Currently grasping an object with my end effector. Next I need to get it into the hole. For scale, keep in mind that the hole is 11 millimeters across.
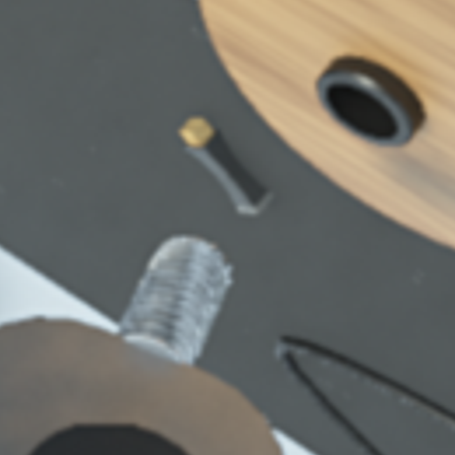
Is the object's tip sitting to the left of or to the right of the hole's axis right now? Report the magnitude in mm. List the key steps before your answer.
Tip at x=193, y=265, hole at x=361, y=111
Gap along the axis ≈ 30.2 mm
Pushed straight in, it lands at x=335, y=96
Its miss has a component of 29.2 px to the left
Scale that way ≈ 7.69 px/mm
Offset = 29.2 / 7.69 = 3.8 mm
So: Left, 3.8 mm
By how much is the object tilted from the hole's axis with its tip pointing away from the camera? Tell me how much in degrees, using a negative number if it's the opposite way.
30
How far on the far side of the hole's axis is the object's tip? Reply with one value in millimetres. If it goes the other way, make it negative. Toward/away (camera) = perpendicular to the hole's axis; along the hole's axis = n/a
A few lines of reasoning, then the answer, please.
Tip at x=193, y=265, hole at x=361, y=111
Gap along the axis ≈ 30.2 mm
Pushed straight in, it lands at x=335, y=96
Its miss has a component of 2.8 px further from the camera
Scale that way ≈ 3.67 px/mm
Offset = 2.8 / 3.67 = 0.8 mm
So: 0.8
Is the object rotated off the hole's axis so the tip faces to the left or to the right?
Left
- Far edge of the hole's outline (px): x=348, y=126
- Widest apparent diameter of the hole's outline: 85 px
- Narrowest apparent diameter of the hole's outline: 40 px
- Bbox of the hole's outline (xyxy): [324, 82, 398, 140]
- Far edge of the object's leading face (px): x=181, y=287
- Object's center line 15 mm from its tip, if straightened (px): x=120, y=352
